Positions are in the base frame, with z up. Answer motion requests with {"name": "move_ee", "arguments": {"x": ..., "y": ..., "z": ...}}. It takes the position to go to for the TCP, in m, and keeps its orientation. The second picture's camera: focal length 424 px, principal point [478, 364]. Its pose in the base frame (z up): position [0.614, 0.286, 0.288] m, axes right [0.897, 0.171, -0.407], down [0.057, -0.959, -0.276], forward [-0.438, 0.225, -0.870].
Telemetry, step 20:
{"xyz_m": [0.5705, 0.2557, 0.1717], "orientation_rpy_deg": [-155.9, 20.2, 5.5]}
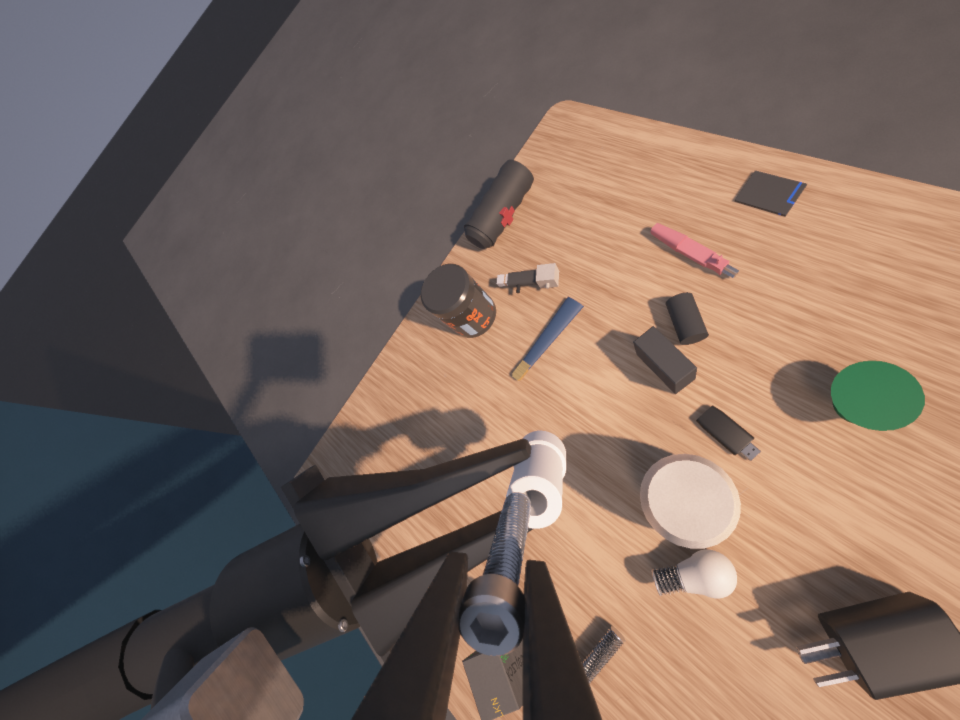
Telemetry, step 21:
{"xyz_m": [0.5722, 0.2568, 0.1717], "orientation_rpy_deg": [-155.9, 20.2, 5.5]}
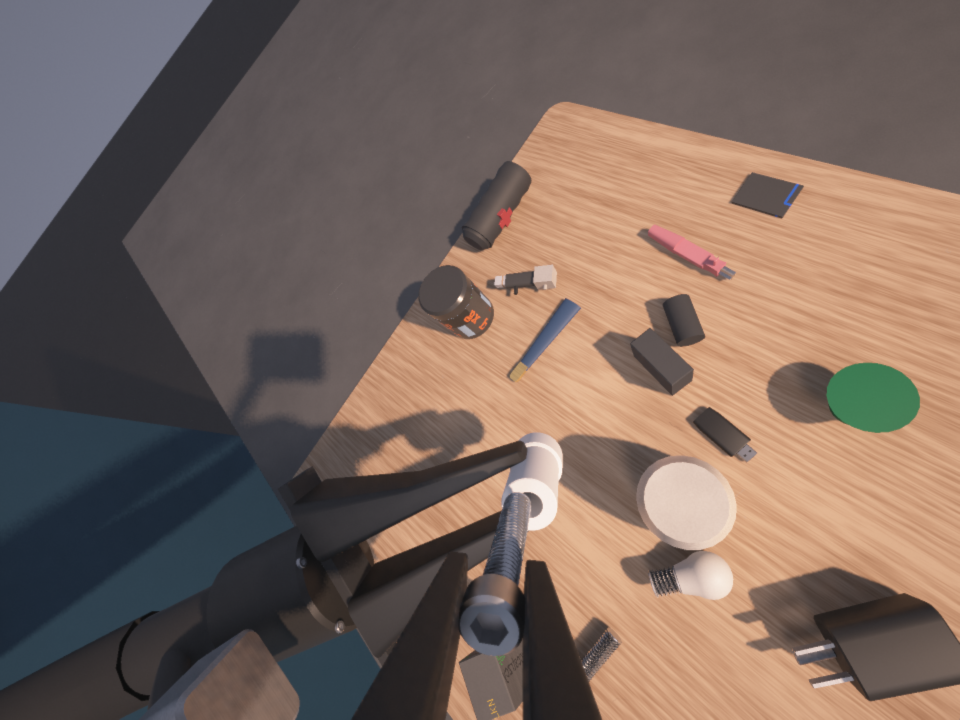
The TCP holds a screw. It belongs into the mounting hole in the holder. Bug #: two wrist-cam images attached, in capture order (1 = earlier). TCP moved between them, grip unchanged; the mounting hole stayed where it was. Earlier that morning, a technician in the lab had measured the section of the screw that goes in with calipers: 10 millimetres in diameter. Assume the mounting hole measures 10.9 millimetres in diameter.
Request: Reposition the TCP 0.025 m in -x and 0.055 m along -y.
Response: {"name": "move_ee", "arguments": {"x": 0.5472, "y": 0.2018, "z": 0.1717}}
